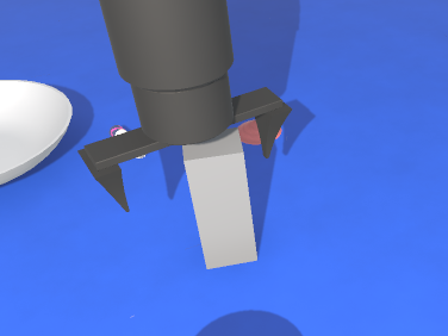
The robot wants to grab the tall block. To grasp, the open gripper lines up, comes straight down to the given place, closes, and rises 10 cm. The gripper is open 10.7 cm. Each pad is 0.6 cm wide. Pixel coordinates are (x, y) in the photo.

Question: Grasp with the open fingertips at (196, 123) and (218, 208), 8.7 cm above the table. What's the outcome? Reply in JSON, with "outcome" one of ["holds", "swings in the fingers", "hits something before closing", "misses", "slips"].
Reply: {"outcome": "holds"}
